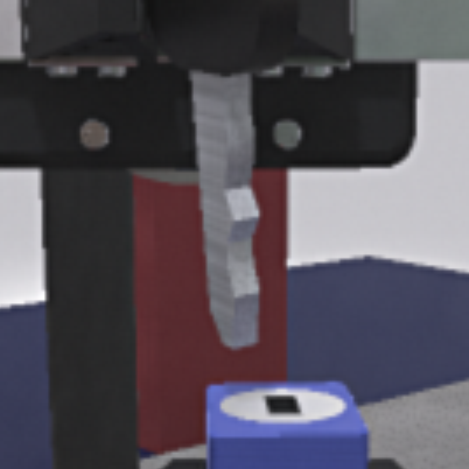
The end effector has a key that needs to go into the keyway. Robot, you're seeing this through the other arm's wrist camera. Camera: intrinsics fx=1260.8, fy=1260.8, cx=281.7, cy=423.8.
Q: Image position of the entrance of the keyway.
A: x=282, y=405
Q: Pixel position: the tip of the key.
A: x=240, y=343
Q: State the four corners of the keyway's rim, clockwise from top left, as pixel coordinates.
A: x=263, y=396, x=295, y=396, x=302, y=414, x=268, y=415
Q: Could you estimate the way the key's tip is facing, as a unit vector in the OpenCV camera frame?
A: [0.05, 0.92, 0.39]
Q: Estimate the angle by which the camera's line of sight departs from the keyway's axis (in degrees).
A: 74.8°
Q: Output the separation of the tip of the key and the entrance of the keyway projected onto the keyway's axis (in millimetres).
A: 6.7 mm
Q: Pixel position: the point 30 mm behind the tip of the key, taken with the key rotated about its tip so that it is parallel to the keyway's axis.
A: x=238, y=23
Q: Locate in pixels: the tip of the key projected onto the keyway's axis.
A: x=282, y=340
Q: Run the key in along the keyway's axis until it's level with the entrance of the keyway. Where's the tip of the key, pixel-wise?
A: x=240, y=409
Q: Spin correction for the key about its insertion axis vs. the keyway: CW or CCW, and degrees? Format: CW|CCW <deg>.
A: CW 25.9
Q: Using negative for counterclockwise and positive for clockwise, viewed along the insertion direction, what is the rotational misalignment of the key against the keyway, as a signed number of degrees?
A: -25.9°
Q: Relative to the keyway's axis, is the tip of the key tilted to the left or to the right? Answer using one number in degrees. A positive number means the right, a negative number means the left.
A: 3.4
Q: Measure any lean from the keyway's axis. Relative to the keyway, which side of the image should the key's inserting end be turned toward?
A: Left
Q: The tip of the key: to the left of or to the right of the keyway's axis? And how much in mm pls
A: Left, 4.2 mm
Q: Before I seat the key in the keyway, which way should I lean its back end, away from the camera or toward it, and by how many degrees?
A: Away from the camera, by 7.0 degrees.
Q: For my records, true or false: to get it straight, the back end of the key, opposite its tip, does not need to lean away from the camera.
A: False
